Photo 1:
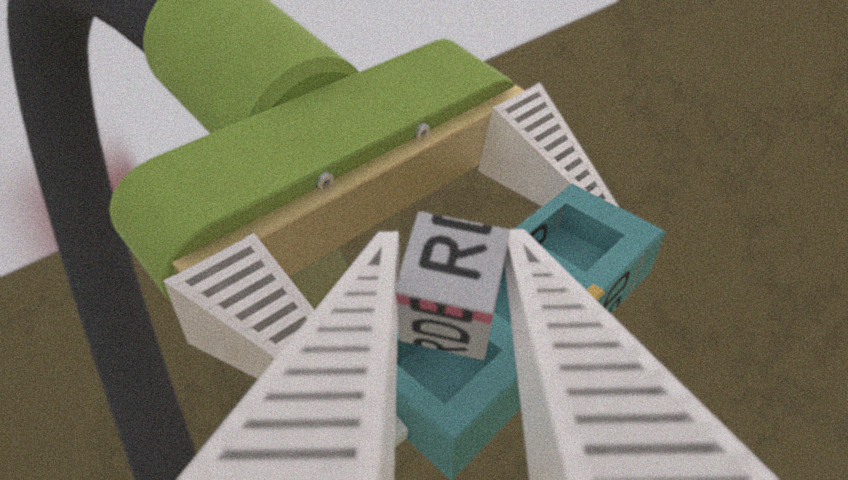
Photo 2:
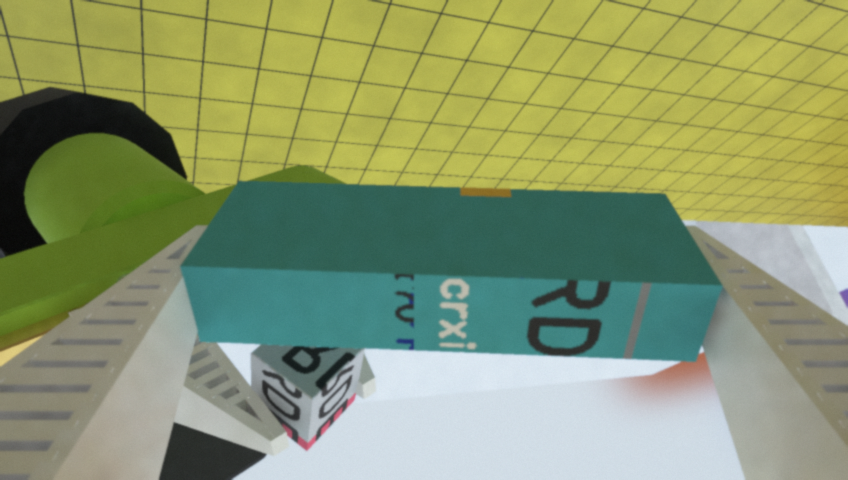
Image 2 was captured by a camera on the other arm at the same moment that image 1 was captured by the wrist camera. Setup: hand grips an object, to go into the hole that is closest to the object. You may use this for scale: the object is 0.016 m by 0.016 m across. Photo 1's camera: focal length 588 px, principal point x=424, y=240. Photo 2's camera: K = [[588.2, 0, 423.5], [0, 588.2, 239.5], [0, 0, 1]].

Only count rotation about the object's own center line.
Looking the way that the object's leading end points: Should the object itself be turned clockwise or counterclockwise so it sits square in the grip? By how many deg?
Counterclockwise, 15°
